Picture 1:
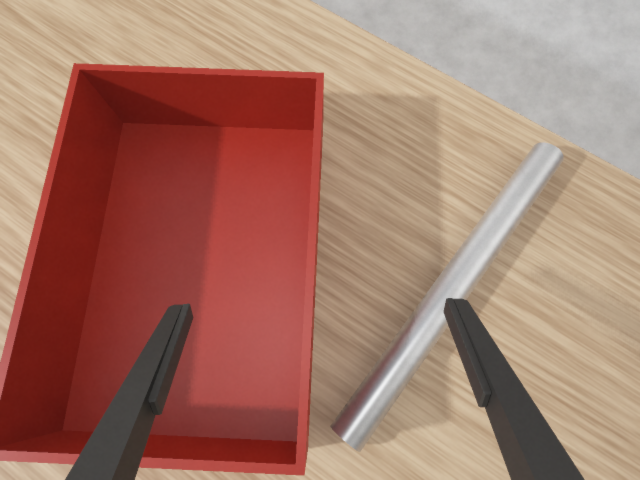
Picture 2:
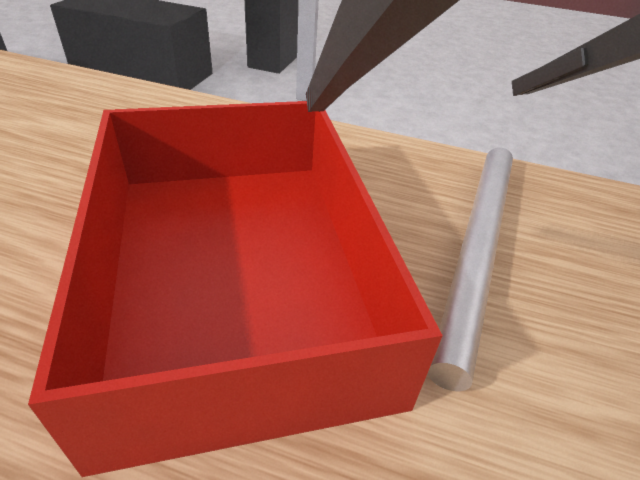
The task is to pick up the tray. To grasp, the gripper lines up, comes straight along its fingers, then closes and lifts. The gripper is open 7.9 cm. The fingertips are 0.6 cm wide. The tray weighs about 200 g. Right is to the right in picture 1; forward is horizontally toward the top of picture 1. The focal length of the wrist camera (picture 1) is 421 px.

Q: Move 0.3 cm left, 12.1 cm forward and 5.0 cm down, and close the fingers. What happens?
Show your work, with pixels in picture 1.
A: Open fingertips: (235, 81) and (391, 78)
Their height above the table: 7.3 cm
Way in: clear.
Between the pads: nothing. They close 1.8 cm to the side of it.
Answer: The fingers miss it, and close on air.
